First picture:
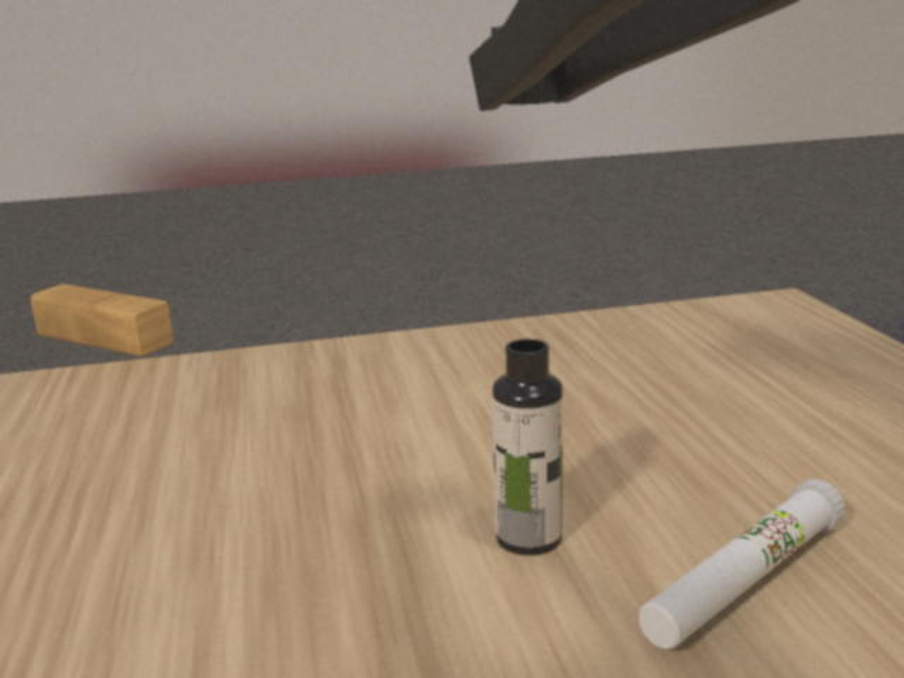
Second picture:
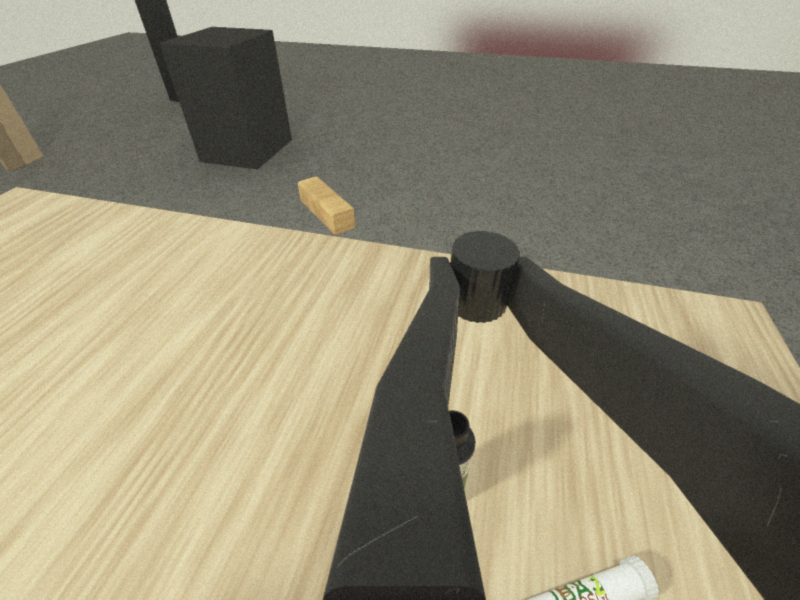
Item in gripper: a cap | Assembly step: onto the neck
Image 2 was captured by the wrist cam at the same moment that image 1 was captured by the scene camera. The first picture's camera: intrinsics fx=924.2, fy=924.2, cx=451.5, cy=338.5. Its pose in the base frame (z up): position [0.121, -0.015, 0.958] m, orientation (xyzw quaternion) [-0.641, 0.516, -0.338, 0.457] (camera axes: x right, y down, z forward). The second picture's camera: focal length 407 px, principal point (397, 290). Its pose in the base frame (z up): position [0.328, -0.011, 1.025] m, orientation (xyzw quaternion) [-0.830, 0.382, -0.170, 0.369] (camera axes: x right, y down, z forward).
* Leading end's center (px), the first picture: (525, 100)
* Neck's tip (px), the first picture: (527, 346)
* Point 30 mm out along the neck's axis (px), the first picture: (526, 265)
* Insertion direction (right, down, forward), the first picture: [0.04, 0.93, 0.35]
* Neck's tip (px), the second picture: (454, 423)
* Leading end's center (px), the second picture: (476, 301)
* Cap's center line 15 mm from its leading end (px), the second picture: (482, 269)
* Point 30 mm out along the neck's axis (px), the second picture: (460, 389)
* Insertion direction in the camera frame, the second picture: [0.00, 0.74, 0.67]
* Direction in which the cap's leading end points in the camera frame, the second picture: [0.00, 0.74, 0.67]
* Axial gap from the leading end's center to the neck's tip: 86.2 mm
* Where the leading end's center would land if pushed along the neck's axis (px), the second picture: (454, 424)
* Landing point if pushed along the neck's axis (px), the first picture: (528, 346)
